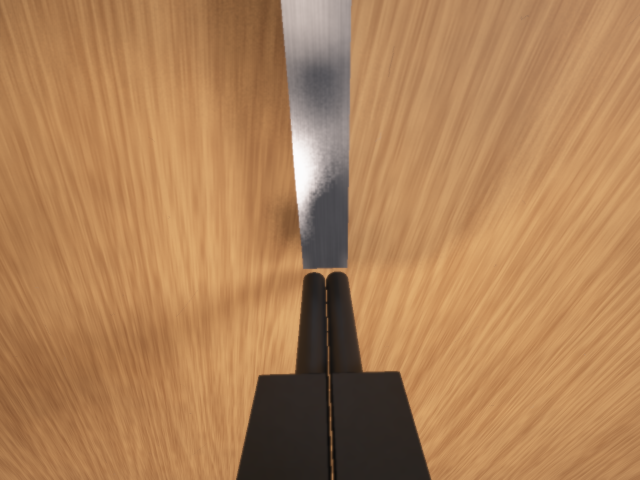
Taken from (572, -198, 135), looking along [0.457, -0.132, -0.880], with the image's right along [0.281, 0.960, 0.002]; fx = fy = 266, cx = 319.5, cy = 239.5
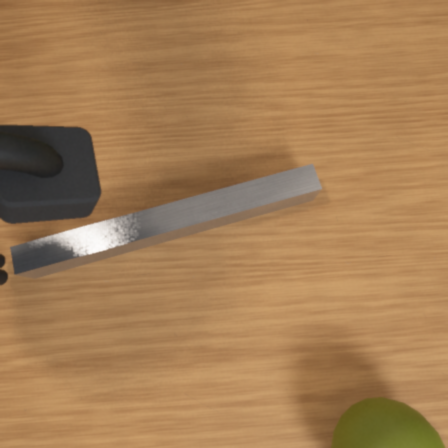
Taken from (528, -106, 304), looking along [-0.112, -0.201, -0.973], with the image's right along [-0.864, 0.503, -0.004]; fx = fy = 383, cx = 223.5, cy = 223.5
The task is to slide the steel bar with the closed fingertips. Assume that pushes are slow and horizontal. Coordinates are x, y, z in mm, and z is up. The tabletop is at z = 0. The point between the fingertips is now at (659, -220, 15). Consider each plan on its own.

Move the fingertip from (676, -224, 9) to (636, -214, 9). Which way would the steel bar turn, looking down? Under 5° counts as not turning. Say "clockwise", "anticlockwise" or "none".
none

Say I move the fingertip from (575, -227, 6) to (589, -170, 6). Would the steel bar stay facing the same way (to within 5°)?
No.
